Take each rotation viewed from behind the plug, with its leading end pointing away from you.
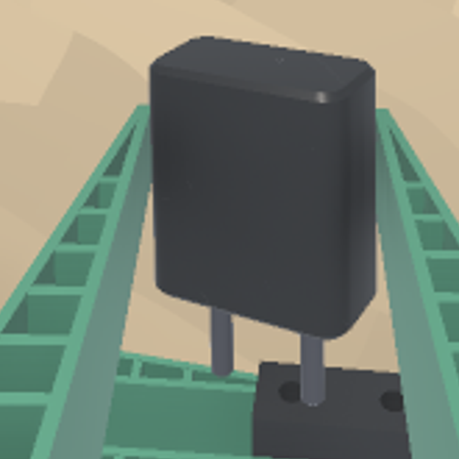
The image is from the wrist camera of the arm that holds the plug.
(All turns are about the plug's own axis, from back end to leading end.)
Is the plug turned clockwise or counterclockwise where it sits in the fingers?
clockwise
